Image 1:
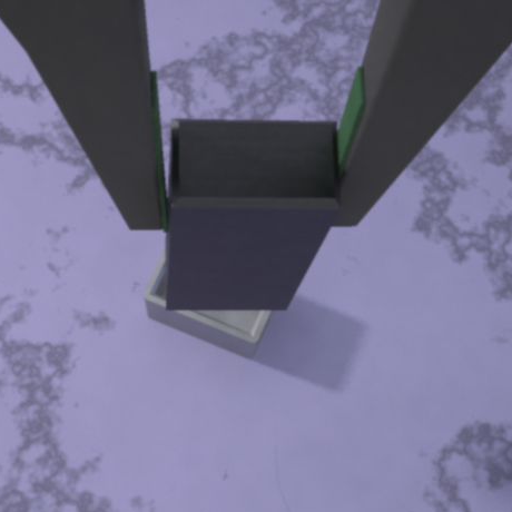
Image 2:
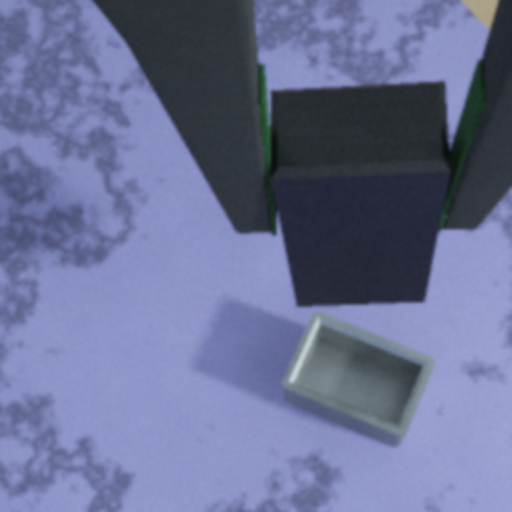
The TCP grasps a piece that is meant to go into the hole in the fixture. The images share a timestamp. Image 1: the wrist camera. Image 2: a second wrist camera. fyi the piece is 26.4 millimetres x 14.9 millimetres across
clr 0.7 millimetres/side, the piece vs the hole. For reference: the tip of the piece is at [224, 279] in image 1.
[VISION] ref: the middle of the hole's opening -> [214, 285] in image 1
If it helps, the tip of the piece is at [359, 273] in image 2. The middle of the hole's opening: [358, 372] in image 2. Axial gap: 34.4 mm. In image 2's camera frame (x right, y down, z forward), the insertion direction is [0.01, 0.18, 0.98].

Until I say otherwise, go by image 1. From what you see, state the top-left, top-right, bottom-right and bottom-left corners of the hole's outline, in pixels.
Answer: [178, 239], [274, 278], [250, 332], [154, 292]
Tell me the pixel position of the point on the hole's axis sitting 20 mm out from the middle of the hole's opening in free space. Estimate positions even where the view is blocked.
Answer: [216, 255]
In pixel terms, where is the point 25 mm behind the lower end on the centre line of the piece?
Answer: [236, 234]
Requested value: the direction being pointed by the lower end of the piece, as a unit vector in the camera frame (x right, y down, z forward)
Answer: [-0.05, 0.16, 0.99]
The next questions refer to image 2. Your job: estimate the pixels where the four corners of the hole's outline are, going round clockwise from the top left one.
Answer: [320, 322], [423, 364], [398, 424], [293, 380]
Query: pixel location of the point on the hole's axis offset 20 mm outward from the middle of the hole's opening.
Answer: [363, 348]
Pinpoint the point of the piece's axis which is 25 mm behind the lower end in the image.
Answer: [359, 217]
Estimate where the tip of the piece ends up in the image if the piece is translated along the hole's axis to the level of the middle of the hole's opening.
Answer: [351, 325]
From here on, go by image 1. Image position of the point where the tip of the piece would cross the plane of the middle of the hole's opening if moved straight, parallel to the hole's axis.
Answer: [220, 328]
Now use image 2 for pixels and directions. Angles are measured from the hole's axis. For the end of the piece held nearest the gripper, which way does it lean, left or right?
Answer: left
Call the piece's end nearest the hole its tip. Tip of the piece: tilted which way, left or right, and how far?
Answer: 4° to the right
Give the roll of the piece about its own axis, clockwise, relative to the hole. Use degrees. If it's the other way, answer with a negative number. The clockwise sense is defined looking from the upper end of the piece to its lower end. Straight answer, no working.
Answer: -24
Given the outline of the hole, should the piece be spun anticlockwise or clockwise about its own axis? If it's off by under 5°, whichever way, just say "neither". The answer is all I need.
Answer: Clockwise
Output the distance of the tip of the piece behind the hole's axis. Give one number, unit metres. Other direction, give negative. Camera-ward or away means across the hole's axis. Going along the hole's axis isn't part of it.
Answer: 0.012
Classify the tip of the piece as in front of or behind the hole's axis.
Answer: Behind
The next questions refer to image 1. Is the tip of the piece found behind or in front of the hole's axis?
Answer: In front
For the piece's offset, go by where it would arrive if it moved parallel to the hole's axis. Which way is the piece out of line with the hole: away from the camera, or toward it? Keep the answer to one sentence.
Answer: It is out of line toward the camera.
